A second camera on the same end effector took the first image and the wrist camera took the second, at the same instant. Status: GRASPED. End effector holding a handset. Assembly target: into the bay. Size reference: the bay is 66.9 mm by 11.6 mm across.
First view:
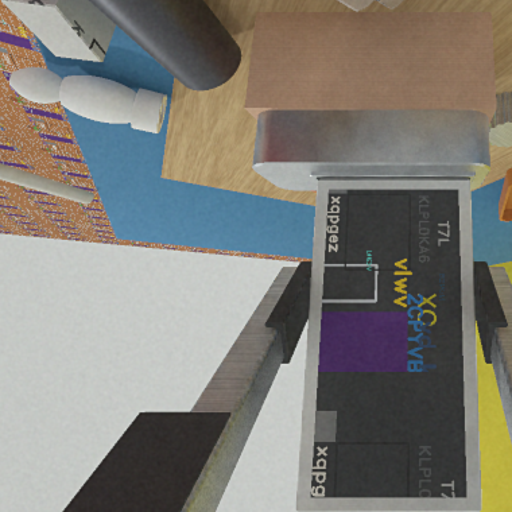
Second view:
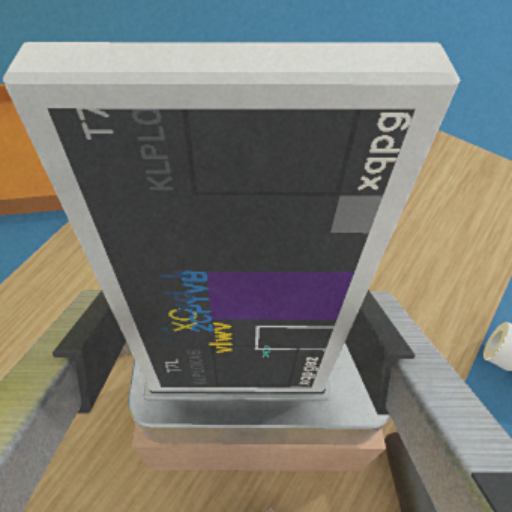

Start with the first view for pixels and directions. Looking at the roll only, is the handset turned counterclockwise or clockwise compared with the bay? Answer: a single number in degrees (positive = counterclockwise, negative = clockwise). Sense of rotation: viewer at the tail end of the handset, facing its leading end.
0

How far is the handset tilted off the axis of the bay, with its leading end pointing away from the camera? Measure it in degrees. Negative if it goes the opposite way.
0
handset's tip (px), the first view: (394,181)
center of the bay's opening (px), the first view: (393,180)
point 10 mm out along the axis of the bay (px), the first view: (393,202)
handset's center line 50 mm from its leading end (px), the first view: (392,298)
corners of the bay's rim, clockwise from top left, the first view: (314,177), (471,177), (467,184), (321,183)
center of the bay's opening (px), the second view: (237,379)
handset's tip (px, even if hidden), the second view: (236,378)
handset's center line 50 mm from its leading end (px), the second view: (235,311)
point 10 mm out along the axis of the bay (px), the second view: (237,368)
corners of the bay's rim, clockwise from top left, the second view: (152,364), (322,365), (326,394), (148,393)
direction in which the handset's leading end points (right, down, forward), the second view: [0.00, 0.58, 0.82]
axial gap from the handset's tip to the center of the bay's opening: 0.2 mm
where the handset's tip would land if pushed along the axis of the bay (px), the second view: (236,378)
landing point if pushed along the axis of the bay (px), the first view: (394,180)

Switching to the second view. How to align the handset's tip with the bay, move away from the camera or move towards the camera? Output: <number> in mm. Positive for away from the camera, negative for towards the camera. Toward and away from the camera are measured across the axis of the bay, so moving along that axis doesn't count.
-0.2

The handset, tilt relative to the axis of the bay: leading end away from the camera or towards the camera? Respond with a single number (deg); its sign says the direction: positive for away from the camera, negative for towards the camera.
0
